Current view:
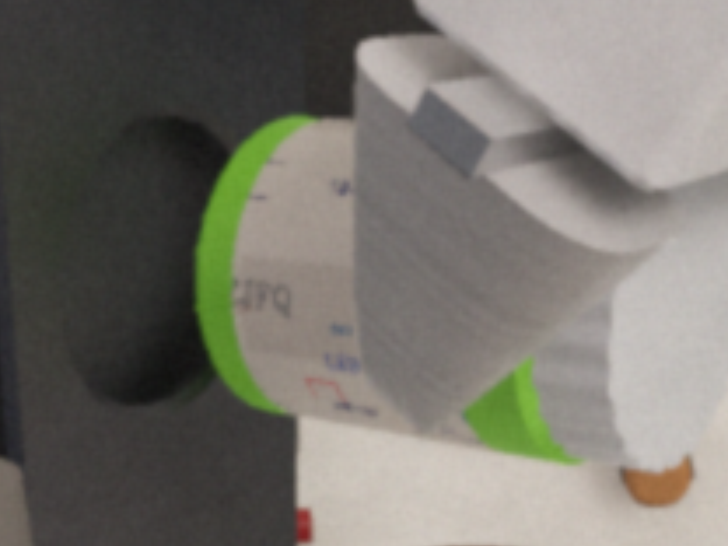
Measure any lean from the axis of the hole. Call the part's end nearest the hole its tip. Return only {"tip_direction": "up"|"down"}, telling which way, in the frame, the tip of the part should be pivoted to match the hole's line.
{"tip_direction": "up"}

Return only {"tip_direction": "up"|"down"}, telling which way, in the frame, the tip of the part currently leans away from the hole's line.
{"tip_direction": "down"}

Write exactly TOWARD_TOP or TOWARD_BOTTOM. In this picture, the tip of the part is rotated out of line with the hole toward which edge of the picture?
TOWARD_BOTTOM

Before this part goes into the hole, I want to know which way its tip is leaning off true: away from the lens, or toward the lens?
Away from the lens

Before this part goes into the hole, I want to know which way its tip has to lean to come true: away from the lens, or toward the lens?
Toward the lens

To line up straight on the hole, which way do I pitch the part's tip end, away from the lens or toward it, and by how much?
Toward the lens, 3°

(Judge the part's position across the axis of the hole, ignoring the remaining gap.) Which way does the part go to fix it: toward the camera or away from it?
Toward the camera, 6 mm.

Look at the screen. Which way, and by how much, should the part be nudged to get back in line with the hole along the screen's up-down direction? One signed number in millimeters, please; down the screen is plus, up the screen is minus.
+4 mm

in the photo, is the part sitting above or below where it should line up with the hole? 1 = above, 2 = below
1
